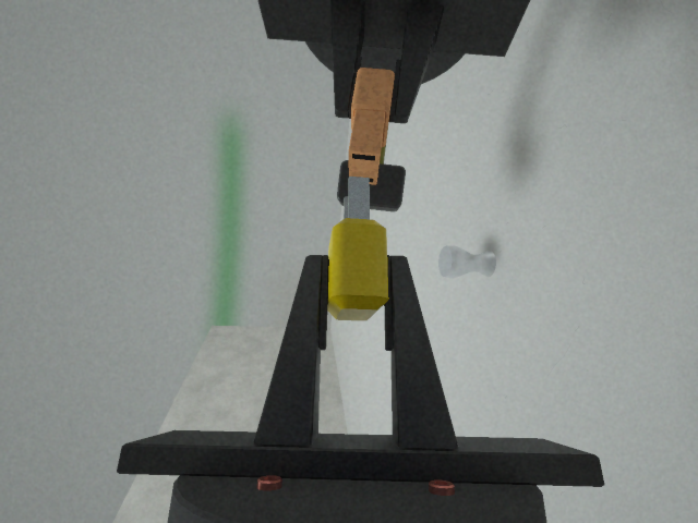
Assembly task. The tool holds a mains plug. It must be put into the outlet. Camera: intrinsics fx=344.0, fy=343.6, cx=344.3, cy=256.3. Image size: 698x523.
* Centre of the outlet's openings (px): x=363, y=168
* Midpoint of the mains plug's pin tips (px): x=356, y=187
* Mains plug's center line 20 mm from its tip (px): x=355, y=244
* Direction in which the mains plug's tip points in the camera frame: [0.02, -0.94, 0.34]
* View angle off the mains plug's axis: 58.8 degrees
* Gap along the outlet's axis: 8.3 mm
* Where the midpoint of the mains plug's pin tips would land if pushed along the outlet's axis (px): x=359, y=166
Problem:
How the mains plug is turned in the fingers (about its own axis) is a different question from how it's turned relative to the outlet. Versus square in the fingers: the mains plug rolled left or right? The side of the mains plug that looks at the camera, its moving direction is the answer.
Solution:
Right
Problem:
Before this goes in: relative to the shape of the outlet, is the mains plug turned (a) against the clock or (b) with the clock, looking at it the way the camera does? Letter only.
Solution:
b
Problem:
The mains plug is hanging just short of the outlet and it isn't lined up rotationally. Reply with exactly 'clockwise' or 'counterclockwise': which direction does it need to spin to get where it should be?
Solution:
counterclockwise
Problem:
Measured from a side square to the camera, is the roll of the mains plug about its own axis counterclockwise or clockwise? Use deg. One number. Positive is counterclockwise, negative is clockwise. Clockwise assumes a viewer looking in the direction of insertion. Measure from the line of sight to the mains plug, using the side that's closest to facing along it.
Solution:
-7.9
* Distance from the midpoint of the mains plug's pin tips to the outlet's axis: 1.7 mm
